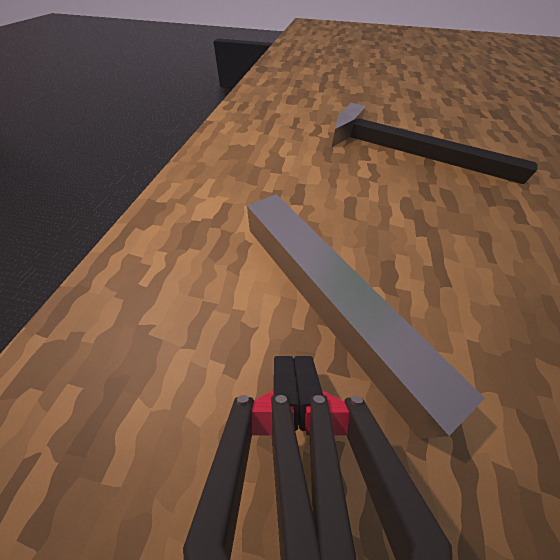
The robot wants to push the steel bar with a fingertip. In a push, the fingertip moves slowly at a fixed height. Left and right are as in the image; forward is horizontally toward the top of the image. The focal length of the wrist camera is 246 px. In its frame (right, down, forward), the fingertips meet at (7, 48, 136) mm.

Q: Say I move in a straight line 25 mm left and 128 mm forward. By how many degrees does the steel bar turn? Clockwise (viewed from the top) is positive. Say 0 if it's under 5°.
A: 10

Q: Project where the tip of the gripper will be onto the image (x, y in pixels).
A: (259, 212)

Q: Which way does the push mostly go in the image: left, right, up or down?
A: up

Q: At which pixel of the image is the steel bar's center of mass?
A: (332, 289)

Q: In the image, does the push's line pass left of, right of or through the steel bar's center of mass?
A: Left of it
